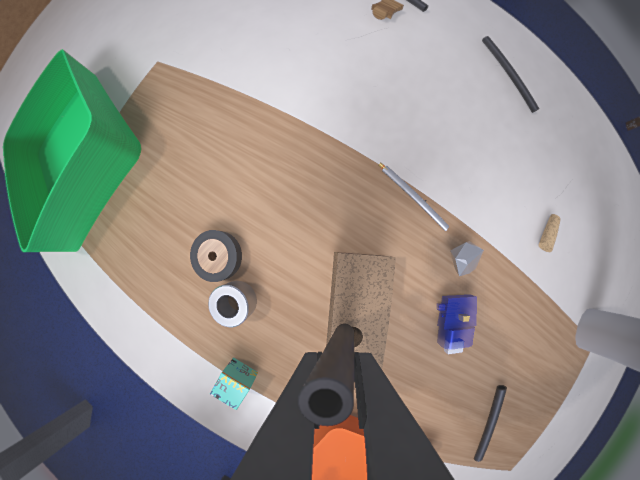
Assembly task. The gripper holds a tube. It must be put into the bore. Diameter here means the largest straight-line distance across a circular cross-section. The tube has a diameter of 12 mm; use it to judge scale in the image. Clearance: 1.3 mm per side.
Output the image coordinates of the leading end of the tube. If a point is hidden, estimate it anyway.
(344, 333)

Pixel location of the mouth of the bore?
(351, 337)

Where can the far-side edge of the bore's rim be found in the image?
(354, 347)

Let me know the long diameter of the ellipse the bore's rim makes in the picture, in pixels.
23

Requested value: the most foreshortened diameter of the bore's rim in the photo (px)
21

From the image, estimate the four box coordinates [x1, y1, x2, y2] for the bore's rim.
[339, 326, 362, 348]

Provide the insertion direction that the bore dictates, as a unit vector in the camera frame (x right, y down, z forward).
[0.00, 0.03, 1.00]

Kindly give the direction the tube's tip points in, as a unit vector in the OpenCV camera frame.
[0.13, 0.21, 0.97]

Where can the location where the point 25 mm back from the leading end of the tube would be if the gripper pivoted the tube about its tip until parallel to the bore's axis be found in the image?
(348, 348)

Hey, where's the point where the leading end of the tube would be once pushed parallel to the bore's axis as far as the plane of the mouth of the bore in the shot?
(344, 331)

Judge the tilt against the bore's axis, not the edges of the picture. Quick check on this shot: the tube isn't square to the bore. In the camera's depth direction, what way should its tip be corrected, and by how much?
Toward the camera, 13°

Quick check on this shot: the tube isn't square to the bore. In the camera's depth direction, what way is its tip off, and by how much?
Away from the camera, 13°

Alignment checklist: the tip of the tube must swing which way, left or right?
left

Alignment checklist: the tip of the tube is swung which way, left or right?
right

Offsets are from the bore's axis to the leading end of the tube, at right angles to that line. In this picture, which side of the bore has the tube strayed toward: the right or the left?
It has strayed toward the left.

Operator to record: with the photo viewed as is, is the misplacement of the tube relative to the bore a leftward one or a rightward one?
Leftward

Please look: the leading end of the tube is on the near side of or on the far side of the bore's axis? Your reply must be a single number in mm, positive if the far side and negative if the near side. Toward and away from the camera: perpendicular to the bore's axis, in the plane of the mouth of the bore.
-5
